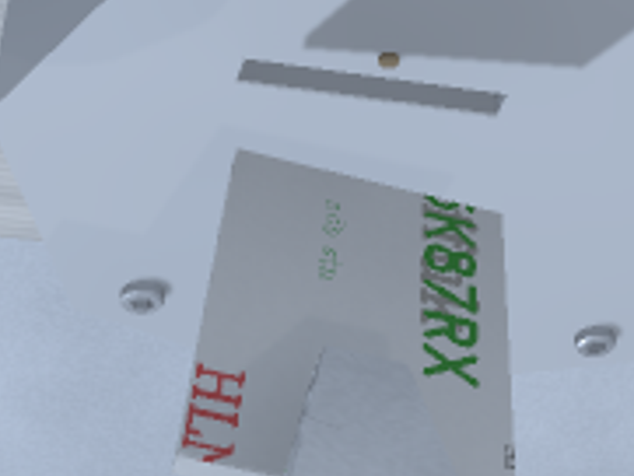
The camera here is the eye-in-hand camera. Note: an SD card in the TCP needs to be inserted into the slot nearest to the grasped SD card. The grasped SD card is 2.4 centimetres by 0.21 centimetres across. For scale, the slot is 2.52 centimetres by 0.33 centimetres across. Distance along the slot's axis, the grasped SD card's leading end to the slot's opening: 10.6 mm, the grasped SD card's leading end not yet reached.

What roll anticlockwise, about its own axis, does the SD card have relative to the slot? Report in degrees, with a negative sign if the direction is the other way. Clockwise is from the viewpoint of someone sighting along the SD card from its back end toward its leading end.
0
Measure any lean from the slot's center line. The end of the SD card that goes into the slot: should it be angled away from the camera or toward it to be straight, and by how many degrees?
Toward the camera, 18°
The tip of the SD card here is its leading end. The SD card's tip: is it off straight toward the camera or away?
Away, by 18°.
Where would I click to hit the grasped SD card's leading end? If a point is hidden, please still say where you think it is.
[367, 189]
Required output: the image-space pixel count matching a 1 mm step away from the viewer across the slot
6.6
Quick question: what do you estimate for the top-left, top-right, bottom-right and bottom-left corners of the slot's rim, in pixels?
[246, 60], [508, 95], [496, 116], [237, 81]
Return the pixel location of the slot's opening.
[374, 89]
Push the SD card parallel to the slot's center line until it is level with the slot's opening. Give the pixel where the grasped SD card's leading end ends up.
[364, 87]
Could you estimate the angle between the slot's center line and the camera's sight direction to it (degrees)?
54 degrees
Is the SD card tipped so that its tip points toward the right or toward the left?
Its tip points toward the right.
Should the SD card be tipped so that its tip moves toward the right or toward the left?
Its tip should move toward the left.
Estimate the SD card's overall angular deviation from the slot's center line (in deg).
18 degrees
